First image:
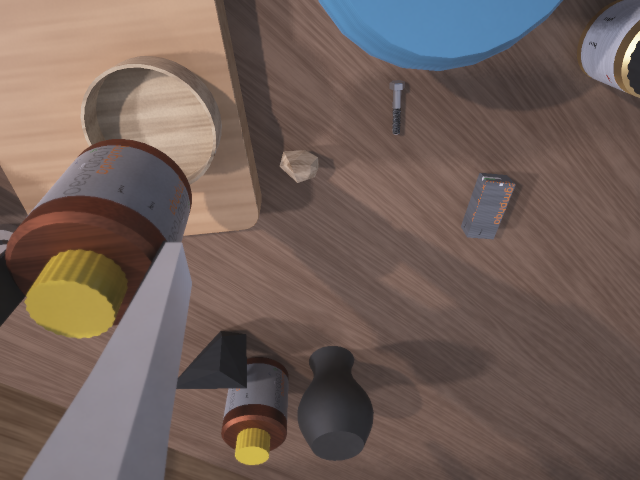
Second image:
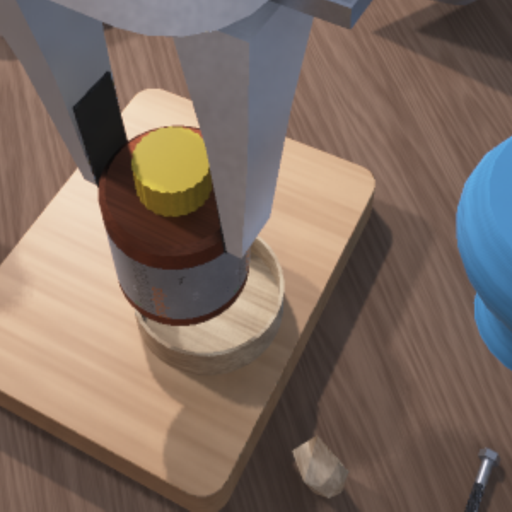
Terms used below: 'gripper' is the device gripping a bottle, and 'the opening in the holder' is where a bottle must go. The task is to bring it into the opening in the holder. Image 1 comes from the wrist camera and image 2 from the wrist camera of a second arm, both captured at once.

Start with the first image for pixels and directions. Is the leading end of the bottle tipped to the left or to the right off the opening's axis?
left
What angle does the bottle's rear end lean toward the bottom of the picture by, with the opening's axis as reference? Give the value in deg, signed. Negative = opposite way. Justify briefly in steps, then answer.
Leading end at (134, 190)
50 mm back along its center line: (86, 281)
If it were straight, that would be at (74, 275)
The difference has a component of 7.2 px toward the bottom of the picture
At about 3.09 px/mm, that's 7.2 / 3.09 = 2.3 mm
Its rear end leans asin(2.3 / 50) = 3° that way, so its leading end points toward the top of the picture
=> 3
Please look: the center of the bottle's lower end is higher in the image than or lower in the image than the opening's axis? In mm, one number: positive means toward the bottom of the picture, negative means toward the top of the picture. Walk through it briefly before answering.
Leading end at (134, 190), opening at (149, 133)
Gap along the axis ≈ 28.7 mm
Pushed straight in, it lands at (156, 159)
Its miss has a component of 26.8 px toward the bottom of the picture
Scale that way ≈ 2.35 px/mm
Offset = 26.8 / 2.35 = 11.4 mm
=> 11.4
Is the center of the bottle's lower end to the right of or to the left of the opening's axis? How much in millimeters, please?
right, 0.3 mm
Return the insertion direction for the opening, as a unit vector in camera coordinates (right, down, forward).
[-0.04, -0.56, 0.83]
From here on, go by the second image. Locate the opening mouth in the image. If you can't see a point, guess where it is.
(207, 284)
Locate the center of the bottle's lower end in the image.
(183, 266)
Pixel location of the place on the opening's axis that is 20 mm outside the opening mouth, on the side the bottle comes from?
(204, 253)
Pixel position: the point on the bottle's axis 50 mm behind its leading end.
(174, 181)
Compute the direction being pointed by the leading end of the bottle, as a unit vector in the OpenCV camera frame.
[0.00, 0.61, 0.79]
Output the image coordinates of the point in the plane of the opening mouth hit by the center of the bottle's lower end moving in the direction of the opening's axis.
(189, 309)
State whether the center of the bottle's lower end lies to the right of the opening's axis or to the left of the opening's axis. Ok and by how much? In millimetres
left, 7.2 mm
